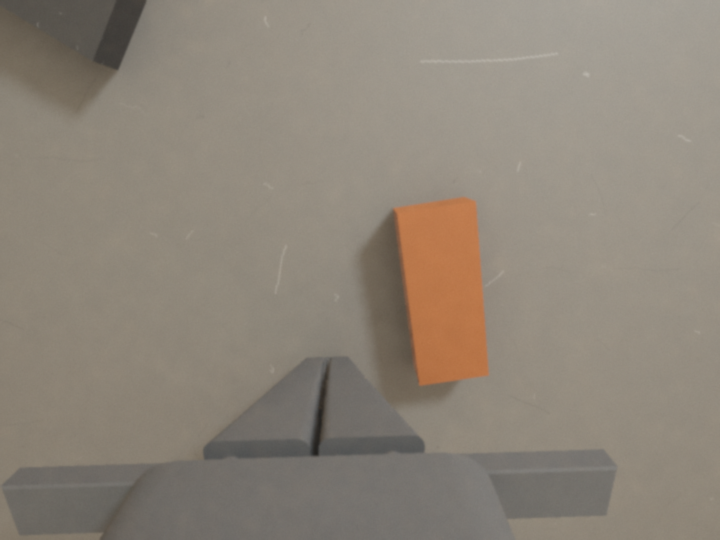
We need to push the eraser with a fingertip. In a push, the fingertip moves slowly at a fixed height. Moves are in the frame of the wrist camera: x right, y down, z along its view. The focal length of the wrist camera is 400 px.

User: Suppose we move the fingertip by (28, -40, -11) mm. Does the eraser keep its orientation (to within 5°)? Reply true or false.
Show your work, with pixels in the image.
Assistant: The push goes from (327, 368) to (413, 249).
In the image, it goes mostly up.
The center of mass is at (441, 292).
The push's line passes left of the center of mass.
Pushing up, left of the center of mass, turns it clockwise.
Answer: false

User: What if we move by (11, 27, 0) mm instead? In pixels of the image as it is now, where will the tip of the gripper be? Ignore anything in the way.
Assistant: (358, 446)

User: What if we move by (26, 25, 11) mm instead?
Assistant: (401, 428)

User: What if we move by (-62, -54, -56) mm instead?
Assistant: (2, 170)

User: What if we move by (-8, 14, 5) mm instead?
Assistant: (305, 403)
